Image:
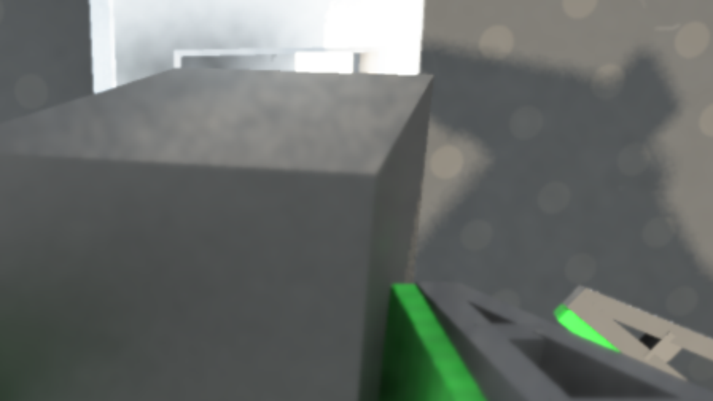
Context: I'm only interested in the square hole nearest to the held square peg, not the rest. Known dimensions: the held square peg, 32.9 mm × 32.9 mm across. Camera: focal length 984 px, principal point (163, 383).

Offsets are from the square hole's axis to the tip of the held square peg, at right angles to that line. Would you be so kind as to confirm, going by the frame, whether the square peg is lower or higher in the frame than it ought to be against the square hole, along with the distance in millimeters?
Higher, 0.8 mm

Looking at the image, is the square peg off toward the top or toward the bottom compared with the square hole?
It's off toward the top of the image.

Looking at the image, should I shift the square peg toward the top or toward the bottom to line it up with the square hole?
Shift it toward the bottom of the image.

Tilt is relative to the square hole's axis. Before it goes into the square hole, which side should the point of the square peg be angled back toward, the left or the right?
It should be angled back toward the left.

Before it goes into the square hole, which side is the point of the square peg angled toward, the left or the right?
It's angled toward the right.

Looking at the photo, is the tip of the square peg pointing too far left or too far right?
It's pointing too far right.

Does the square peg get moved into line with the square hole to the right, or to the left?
right

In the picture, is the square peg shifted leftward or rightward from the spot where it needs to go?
It's shifted leftward.

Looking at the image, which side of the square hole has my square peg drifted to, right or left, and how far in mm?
Left, 2.4 mm
